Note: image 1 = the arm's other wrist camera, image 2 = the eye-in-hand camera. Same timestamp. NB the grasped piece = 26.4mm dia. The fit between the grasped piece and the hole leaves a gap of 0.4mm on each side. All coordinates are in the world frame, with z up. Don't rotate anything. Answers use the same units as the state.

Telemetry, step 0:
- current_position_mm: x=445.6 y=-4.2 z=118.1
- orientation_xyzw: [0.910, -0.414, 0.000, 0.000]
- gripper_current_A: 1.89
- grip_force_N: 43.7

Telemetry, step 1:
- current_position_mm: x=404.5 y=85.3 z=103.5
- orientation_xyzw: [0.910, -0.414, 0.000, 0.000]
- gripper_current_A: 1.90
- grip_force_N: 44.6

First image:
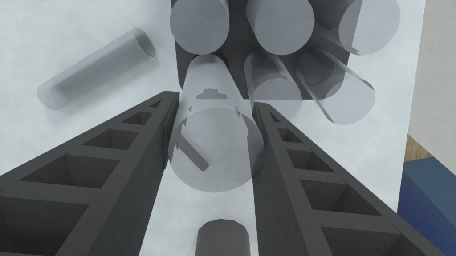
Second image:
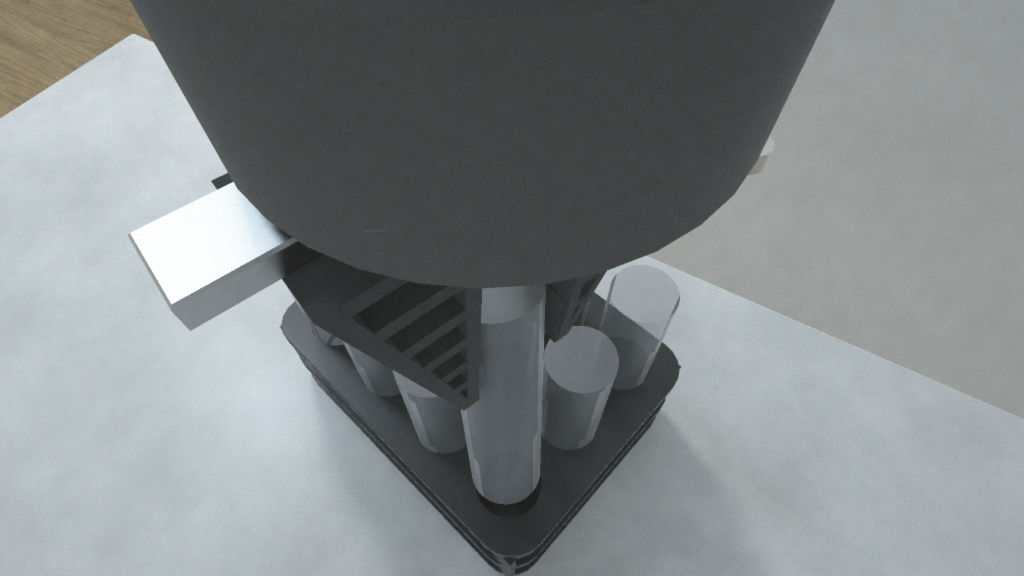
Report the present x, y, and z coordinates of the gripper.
x=404.5 y=85.3 z=103.5
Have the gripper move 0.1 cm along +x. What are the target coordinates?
x=405.5 y=85.3 z=103.5
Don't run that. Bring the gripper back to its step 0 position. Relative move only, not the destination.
x=41.1 y=-89.5 z=14.6
